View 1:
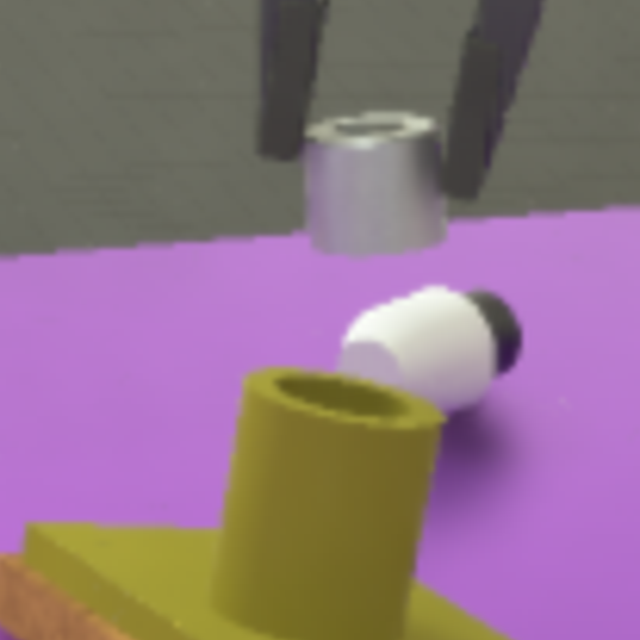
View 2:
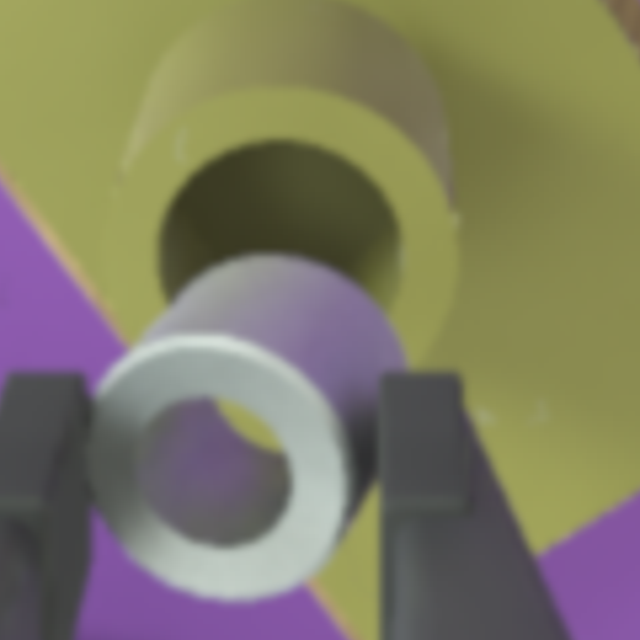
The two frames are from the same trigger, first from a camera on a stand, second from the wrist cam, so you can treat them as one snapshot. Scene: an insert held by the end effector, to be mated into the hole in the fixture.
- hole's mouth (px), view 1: (344, 397)
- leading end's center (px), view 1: (379, 241)
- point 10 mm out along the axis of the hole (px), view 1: (357, 324)
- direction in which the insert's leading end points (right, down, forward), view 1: [0.04, 0.91, 0.41]
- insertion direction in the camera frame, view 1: [-0.21, 0.90, 0.37]
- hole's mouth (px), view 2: (280, 258)
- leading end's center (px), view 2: (283, 381)
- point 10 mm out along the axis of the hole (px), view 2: (275, 303)
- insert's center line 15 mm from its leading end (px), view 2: (213, 472)
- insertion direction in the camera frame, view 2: [0.00, -0.27, 0.96]
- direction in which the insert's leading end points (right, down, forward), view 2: [0.26, -0.28, 0.92]
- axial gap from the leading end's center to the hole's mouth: 21.8 mm
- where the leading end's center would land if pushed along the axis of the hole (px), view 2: (292, 274)
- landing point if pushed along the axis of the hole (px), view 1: (350, 400)
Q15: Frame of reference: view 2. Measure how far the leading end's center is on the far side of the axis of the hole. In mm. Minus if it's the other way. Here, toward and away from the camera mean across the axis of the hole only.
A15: 1.2
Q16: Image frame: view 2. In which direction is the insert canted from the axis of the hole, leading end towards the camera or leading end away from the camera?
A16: towards
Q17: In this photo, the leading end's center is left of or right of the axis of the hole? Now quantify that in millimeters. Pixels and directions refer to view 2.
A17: right, 1.1 mm
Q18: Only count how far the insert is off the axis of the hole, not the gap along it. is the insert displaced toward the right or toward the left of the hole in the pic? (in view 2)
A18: toward the right
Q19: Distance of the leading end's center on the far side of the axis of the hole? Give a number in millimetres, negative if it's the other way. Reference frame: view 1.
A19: -1.4
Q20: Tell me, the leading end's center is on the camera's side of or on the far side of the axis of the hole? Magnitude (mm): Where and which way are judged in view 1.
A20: camera's side, 1.4 mm
